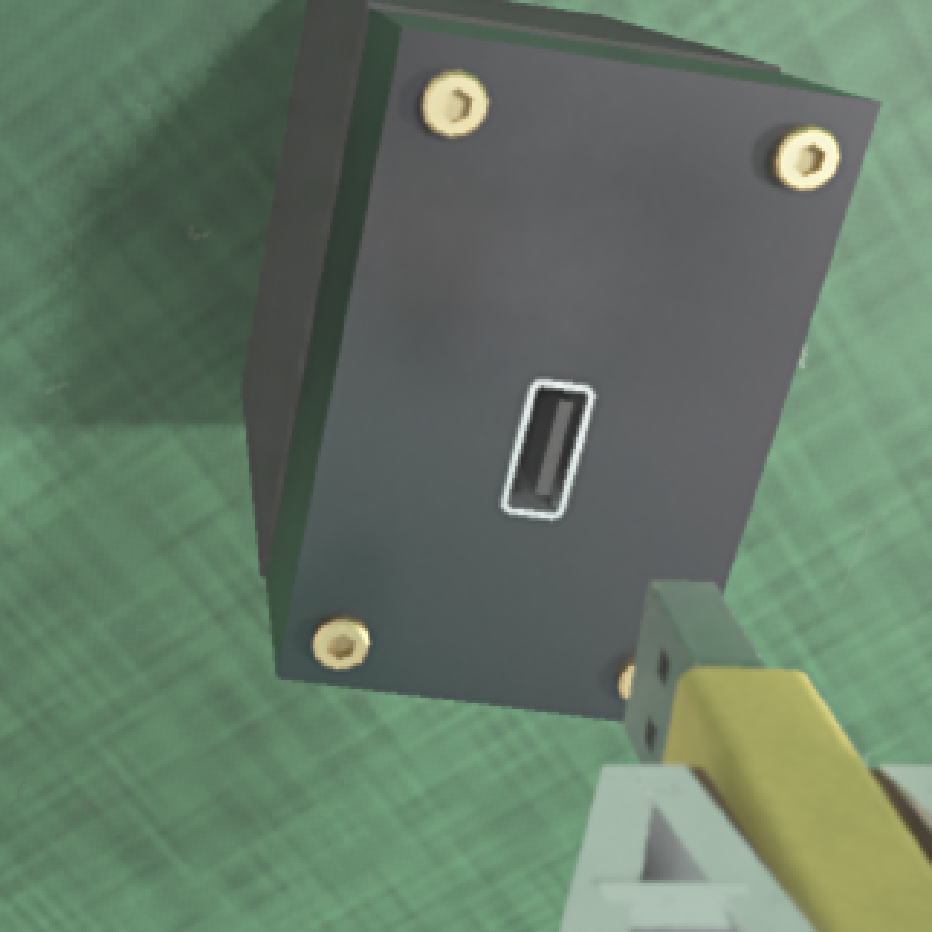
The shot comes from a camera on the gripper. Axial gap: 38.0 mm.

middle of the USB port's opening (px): [547, 450]
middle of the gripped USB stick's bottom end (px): [667, 654]
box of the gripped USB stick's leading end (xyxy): [621, 577, 715, 728]
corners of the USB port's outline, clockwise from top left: [536, 384], [590, 392], [557, 514], [505, 507]
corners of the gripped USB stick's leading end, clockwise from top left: [647, 577], [715, 580], [685, 728], [621, 725]
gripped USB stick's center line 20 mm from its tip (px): [767, 851]
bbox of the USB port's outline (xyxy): [505, 384, 590, 514]
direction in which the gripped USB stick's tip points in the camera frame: [0.02, -0.41, 0.91]
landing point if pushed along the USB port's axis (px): [538, 449]
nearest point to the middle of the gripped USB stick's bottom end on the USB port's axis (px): [678, 656]
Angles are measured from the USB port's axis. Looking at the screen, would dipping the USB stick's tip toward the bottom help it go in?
Yes
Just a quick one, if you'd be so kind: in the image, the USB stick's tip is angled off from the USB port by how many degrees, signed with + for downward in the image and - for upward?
-2°
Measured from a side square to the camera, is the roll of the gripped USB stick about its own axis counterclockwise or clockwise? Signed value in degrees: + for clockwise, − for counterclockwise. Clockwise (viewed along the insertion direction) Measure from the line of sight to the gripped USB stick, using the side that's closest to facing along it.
31
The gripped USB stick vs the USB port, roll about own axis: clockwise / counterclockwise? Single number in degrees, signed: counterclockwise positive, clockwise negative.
7
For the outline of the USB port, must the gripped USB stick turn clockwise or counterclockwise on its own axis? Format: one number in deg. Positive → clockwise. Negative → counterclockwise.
7
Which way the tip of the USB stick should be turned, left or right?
It should be turned to the left.
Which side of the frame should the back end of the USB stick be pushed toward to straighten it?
Right
